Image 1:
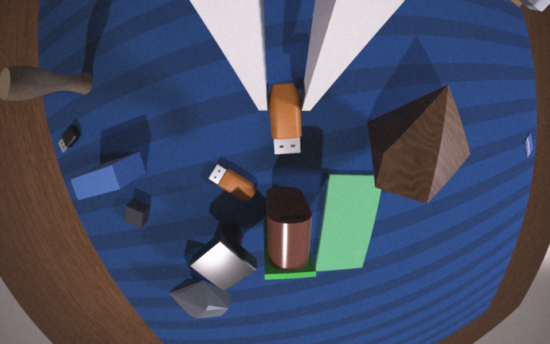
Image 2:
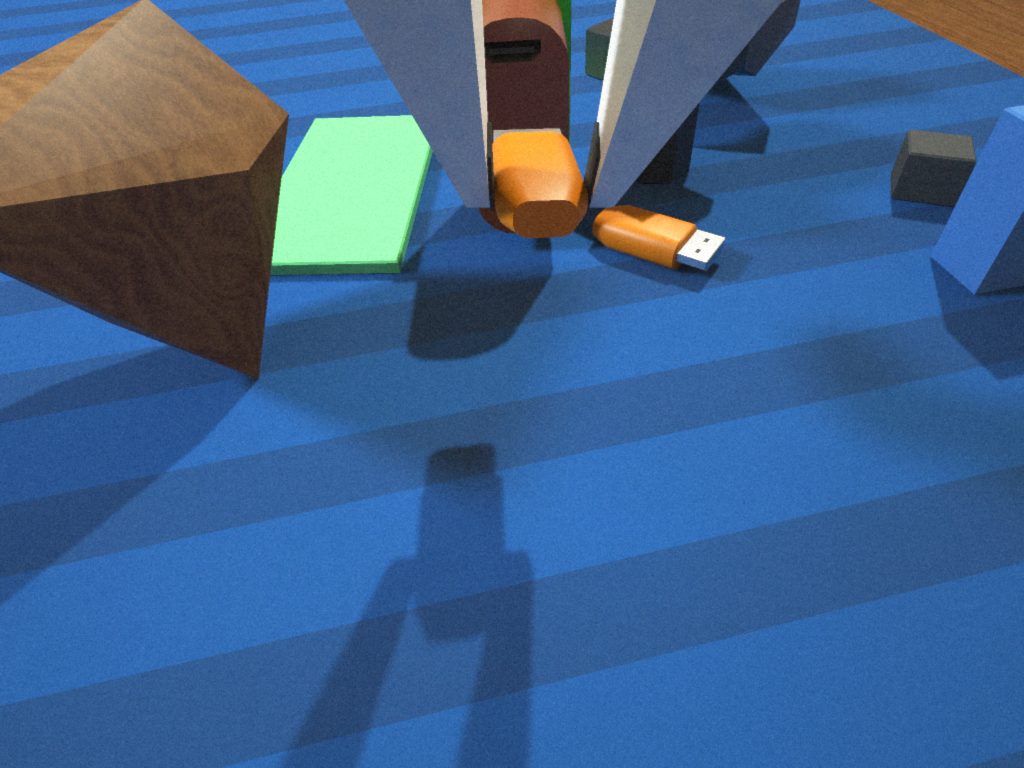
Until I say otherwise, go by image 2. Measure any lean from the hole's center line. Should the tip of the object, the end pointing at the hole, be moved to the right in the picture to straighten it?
Yes
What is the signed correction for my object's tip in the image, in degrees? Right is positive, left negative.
4.0°
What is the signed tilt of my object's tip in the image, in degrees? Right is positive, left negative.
-4.0°
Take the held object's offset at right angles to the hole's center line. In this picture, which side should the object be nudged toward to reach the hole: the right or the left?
It should be nudged toward the left.
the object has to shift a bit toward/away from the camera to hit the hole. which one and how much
toward, 4.7 mm
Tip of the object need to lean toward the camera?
Yes
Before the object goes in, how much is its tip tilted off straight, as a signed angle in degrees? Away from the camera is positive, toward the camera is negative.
+5.8°
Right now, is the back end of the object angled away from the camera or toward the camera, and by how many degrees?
Toward the camera, 5.8 degrees
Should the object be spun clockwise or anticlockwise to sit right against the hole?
anticlockwise
